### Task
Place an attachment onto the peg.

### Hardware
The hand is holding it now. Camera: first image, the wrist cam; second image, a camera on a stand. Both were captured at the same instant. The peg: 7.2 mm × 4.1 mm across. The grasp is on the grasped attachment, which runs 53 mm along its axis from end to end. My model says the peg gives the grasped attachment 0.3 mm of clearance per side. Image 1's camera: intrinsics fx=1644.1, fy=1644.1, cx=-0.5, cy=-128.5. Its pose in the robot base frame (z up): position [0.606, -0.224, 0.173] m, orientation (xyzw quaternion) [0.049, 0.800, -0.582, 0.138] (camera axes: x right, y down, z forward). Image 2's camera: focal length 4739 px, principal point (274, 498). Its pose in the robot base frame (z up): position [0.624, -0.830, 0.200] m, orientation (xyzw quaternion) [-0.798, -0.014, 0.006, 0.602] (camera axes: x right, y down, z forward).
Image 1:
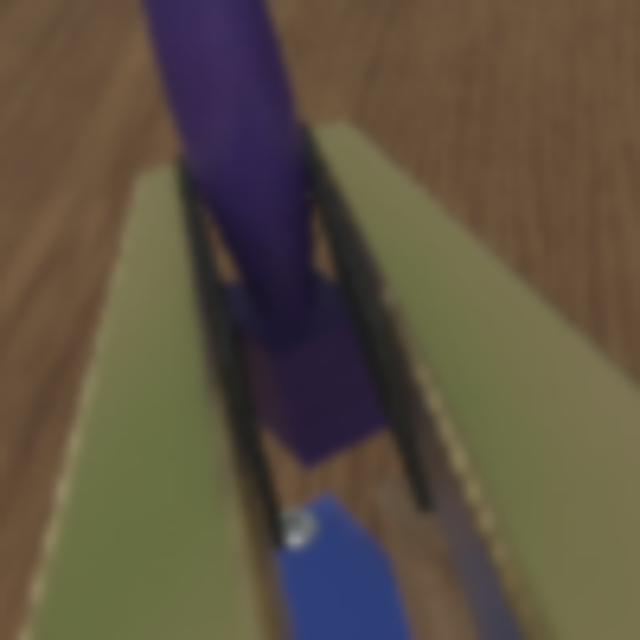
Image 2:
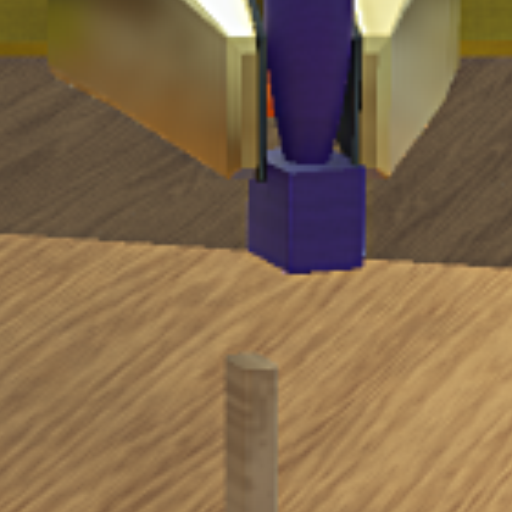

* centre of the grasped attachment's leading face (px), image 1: (316, 412)
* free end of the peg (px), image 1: (410, 502)
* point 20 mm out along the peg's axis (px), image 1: (359, 302)
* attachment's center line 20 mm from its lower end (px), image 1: (259, 205)
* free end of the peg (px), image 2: (251, 361)
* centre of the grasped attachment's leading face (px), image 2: (305, 260)
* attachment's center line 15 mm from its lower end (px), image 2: (307, 121)
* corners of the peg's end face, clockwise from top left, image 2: (221, 355), (256, 352), (282, 367), (246, 371)
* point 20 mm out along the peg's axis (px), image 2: (252, 177)
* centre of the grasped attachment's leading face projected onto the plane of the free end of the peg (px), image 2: (304, 360)
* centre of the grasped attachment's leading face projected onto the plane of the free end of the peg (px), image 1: (345, 519)
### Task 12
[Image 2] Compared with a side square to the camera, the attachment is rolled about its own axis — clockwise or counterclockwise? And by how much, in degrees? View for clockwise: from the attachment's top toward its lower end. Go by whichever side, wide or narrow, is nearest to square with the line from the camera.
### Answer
23 deg counterclockwise
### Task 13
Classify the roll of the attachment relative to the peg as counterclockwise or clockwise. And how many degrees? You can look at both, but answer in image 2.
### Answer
0 deg
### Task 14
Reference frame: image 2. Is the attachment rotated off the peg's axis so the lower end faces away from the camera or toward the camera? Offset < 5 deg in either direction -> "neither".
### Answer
neither
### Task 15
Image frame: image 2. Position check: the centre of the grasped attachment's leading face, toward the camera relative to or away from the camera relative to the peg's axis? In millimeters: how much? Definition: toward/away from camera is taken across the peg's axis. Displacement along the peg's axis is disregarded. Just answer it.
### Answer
1 mm away
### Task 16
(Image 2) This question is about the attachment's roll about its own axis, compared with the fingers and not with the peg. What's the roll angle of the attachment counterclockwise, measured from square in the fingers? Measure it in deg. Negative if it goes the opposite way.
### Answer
19
